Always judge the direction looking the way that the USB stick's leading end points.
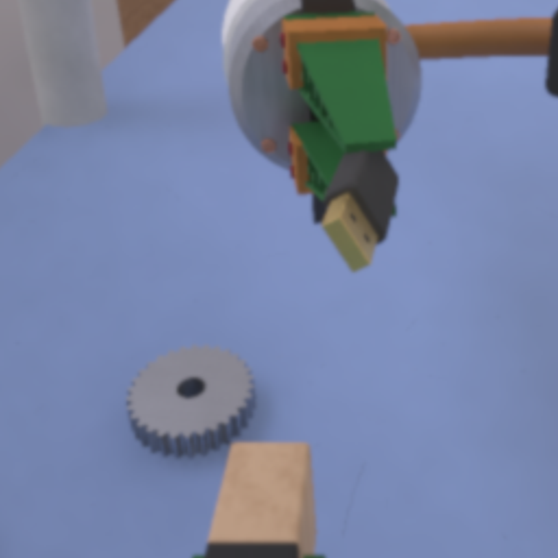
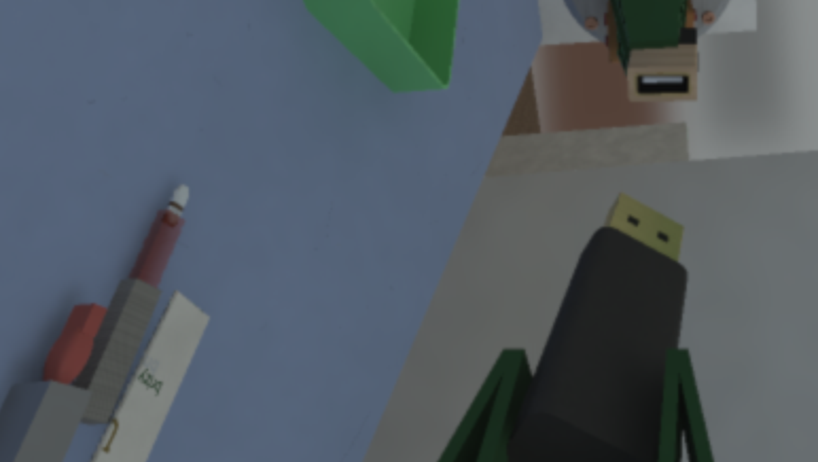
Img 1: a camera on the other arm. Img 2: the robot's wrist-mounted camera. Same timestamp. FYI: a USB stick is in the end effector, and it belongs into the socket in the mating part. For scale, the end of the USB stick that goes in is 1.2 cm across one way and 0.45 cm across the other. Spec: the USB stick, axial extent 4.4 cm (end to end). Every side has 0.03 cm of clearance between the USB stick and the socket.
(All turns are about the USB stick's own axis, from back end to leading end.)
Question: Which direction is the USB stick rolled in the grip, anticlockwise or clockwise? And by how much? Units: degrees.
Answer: 31° clockwise
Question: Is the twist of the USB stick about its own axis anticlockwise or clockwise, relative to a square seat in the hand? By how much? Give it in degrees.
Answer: 31° clockwise
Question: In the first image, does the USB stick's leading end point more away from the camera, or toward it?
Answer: Toward
